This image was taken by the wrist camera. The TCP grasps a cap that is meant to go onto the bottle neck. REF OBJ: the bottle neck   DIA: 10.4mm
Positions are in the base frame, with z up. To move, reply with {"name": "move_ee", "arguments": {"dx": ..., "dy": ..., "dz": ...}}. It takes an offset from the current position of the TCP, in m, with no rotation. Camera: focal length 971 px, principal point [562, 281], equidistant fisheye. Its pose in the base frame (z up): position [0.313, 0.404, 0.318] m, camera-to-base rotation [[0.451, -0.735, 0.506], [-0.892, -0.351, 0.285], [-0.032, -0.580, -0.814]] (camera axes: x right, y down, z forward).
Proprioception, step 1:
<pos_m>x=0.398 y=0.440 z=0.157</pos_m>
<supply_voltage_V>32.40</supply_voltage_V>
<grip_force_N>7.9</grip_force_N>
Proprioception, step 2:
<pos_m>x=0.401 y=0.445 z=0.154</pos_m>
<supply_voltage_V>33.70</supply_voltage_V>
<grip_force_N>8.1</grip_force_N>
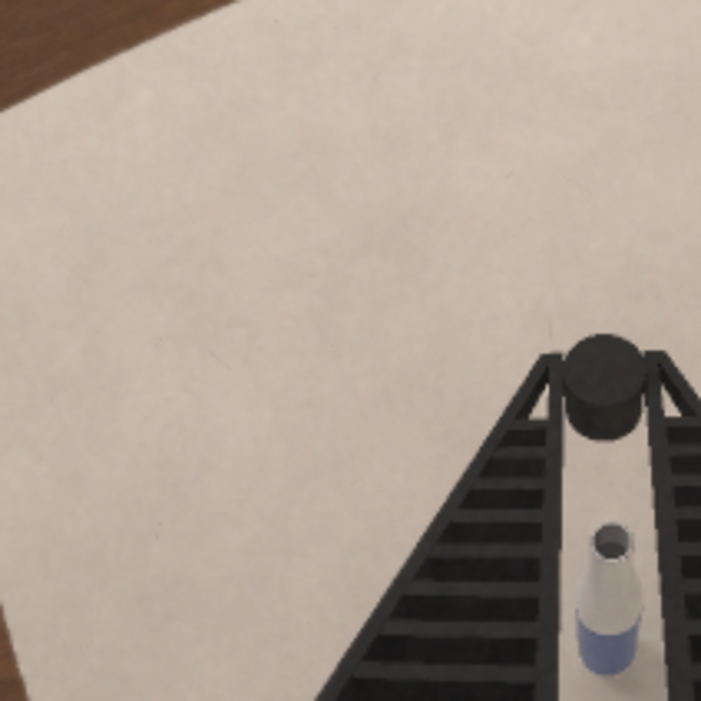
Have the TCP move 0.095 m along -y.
{"name": "move_ee", "arguments": {"dx": 0.000, "dy": -0.095, "dz": 0.000}}
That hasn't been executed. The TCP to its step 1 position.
{"name": "move_ee", "arguments": {"dx": -0.003, "dy": -0.005, "dz": 0.003}}
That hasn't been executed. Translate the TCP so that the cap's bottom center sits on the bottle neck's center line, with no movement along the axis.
{"name": "move_ee", "arguments": {"dx": -0.012, "dy": -0.008, "dz": 0.000}}
